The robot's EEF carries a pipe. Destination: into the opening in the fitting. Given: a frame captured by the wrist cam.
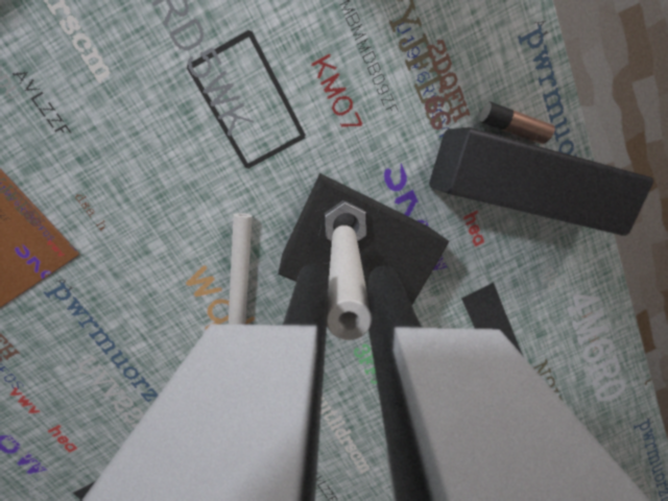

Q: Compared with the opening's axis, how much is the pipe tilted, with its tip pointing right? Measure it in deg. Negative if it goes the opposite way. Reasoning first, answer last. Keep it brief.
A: Tip at x=344, y=237
50 mm back along its center line: x=345, y=266
If it were straight, that would be at x=356, y=268
The difference has a component of 10.7 px left
At about 2.44 px/mm, that's 10.7 / 2.44 = 4.4 mm
Its tail end leans asin(4.4 / 50) = 5° that way, so its tip points right
Answer: 5

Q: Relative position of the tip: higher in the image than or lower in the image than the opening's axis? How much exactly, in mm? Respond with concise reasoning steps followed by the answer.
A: Tip at x=344, y=237, opening at x=346, y=225
Gap along the axis ≈ 19.6 mm
Pushed straight in, it lands at x=340, y=228
Its miss has a component of 2.7 px down in the image
Scale that way ≈ 1.65 px/mm
Offset = 2.7 / 1.65 = 1.6 mm
Answer: lower, 1.6 mm

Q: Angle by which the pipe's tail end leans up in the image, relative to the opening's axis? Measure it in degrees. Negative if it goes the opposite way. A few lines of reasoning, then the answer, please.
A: Tip at x=344, y=237
50 mm back along its center line: x=345, y=266
If it were straight, that would be at x=356, y=268
The difference has a component of 1.9 px up in the image
At about 2.31 px/mm, that's 1.9 / 2.31 = 0.8 mm
Its tail end leans asin(0.8 / 50) = 1° that way, so its tip points down in the image
Answer: 1

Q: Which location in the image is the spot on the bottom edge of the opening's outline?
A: x=346, y=238

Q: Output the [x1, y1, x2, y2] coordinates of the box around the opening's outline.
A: [332, 212, 359, 238]

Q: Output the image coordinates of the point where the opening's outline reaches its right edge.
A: x=359, y=225

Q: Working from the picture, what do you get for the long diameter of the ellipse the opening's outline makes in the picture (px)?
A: 27 px

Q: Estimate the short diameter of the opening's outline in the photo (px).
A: 26 px

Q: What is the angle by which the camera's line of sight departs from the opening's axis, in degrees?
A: 14 degrees

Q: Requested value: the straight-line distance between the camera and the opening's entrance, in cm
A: 21.3 cm

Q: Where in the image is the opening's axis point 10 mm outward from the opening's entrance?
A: x=348, y=229

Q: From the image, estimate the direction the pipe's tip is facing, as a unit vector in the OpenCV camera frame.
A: [-0.01, -0.28, 0.96]

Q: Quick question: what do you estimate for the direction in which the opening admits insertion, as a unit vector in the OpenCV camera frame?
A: [-0.09, -0.29, 0.95]
